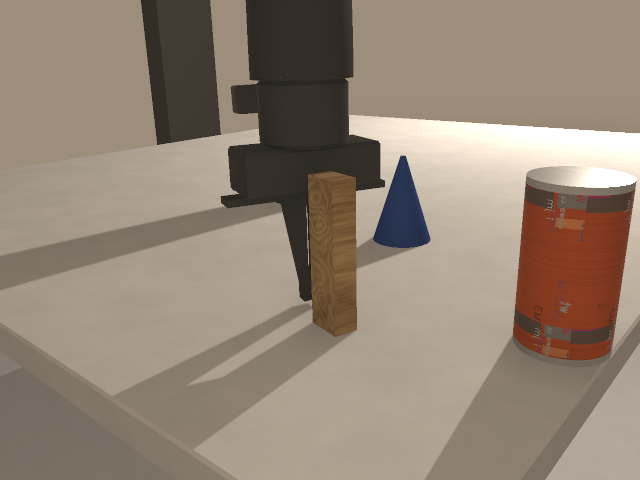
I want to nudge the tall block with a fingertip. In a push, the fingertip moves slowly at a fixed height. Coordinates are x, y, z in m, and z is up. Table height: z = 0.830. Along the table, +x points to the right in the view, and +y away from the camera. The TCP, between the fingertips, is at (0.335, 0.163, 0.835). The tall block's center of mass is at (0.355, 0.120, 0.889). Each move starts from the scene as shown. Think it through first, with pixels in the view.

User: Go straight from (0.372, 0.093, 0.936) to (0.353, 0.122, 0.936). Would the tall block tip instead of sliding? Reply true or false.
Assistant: Center of mass: (332, 254)
Path: (358, 201) to (329, 192)
The push is 0.106 m up, and the edge of the base is 0.016 m past the center of mass.
Tipping takes table friction over about 0.2, and most tables have more.
Answer: true

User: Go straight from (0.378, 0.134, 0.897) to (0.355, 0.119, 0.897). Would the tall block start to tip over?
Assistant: Center of mass: (332, 254)
Path: (362, 237) to (333, 244)
The push is 0.067 m up, and the edge of the base is 0.010 m past the center of mass.
Tipping takes table friction over about 0.1, and most tables have more.
Answer: Yes.
